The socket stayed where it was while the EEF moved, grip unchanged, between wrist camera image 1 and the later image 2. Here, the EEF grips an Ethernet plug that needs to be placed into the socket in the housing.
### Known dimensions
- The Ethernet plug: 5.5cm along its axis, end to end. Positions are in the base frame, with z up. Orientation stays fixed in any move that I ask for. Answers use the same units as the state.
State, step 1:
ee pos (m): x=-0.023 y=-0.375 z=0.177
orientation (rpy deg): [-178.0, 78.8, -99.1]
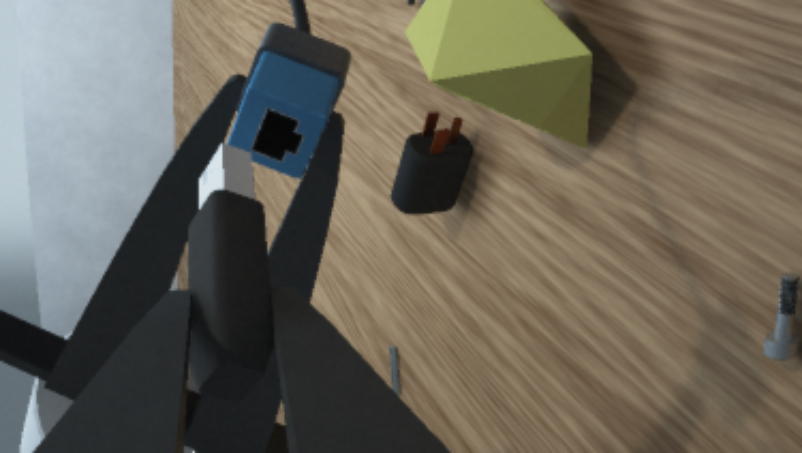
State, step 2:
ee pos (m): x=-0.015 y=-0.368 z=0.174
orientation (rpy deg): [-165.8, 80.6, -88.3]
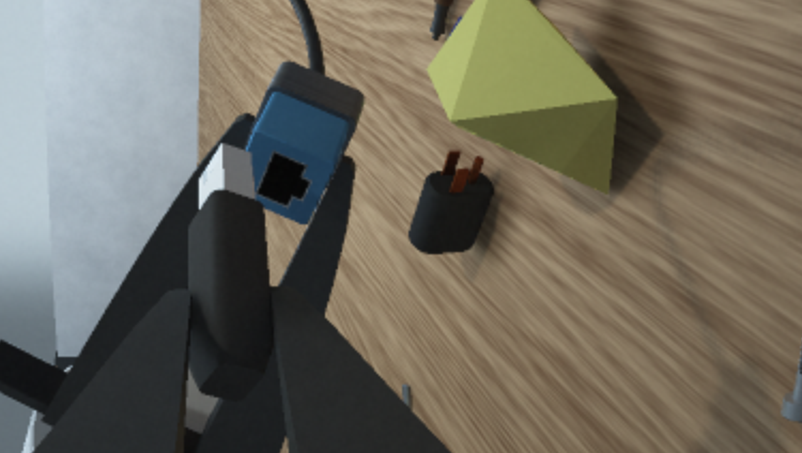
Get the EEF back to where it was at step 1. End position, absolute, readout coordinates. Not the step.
x=-0.023 y=-0.375 z=0.177
